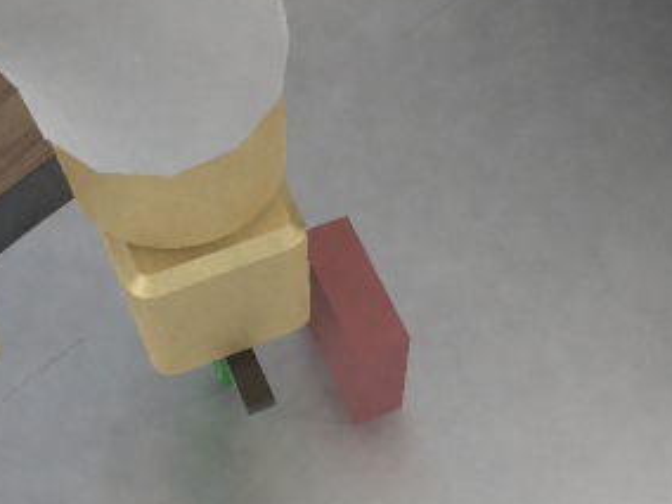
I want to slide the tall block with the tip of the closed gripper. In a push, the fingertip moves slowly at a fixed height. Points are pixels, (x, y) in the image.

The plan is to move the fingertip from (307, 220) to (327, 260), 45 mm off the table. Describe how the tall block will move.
It slides along with almost no turn.

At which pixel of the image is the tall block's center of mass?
(351, 323)

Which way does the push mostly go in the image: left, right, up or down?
down
